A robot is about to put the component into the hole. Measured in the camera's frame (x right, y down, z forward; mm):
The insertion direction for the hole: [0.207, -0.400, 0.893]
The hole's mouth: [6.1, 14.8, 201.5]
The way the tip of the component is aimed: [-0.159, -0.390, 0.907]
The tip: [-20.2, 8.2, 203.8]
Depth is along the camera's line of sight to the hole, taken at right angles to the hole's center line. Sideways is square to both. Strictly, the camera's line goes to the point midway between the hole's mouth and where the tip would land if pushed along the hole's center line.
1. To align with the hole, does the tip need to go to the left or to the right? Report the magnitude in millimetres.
26.3 mm right
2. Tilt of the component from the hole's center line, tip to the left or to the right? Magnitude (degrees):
19° left
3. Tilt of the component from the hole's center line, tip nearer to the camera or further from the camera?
Further
